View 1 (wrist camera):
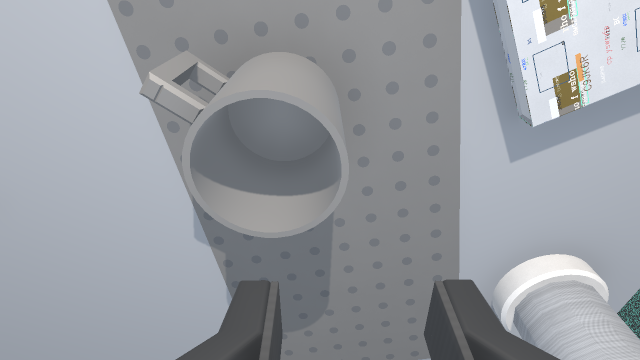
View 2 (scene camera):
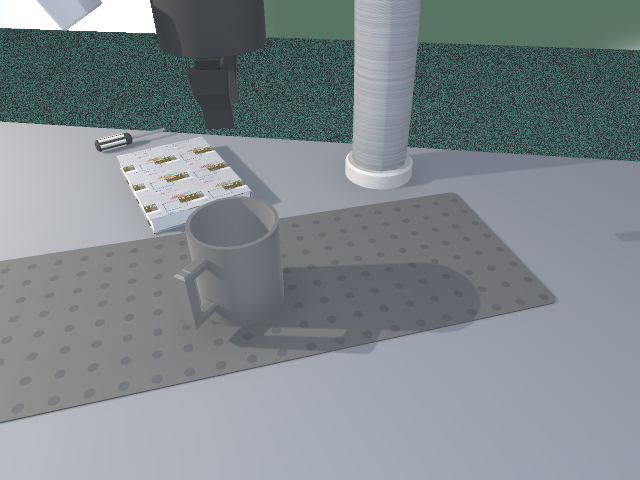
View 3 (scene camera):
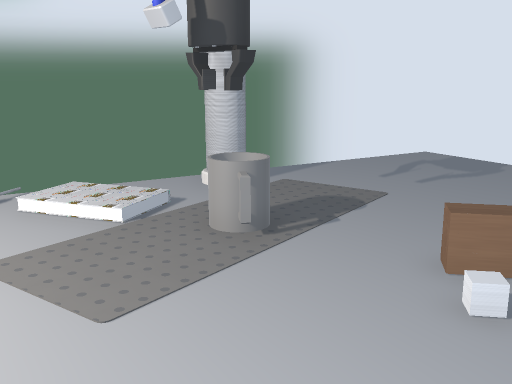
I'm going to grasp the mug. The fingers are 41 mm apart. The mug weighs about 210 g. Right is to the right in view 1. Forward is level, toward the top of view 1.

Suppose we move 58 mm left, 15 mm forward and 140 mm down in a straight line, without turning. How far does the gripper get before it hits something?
About 88 mm
